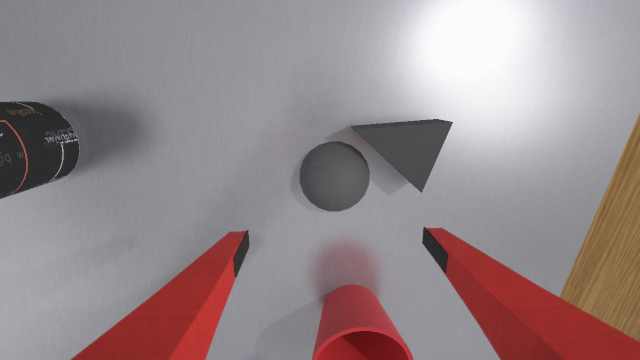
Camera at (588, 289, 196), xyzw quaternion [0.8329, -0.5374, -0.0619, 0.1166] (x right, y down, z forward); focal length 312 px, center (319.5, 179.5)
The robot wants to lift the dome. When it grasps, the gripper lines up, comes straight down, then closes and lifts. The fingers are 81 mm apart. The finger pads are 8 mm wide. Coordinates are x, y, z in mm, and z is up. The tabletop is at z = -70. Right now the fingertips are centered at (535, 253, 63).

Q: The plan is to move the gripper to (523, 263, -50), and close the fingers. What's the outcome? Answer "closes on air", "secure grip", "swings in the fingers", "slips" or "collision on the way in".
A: collision on the way in

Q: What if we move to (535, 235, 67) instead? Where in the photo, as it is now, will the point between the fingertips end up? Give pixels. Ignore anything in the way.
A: (372, 255)

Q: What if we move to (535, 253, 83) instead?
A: (340, 258)
